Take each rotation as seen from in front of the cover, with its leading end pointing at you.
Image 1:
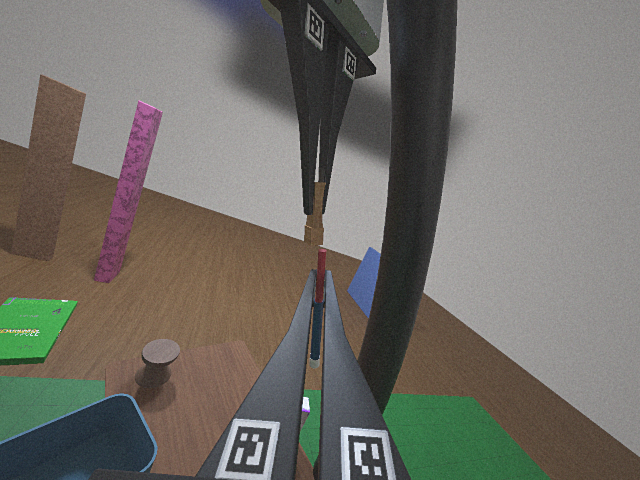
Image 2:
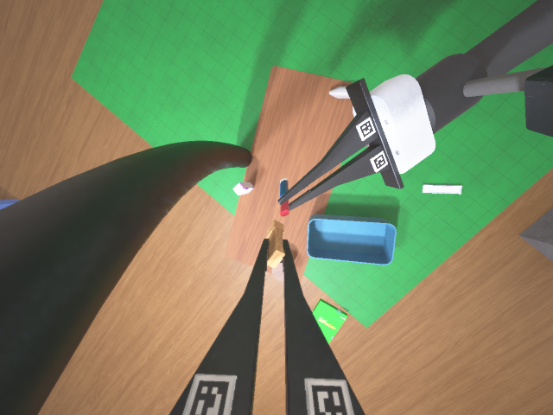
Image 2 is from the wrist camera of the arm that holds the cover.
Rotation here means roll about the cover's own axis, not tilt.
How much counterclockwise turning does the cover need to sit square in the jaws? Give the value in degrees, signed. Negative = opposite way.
-30
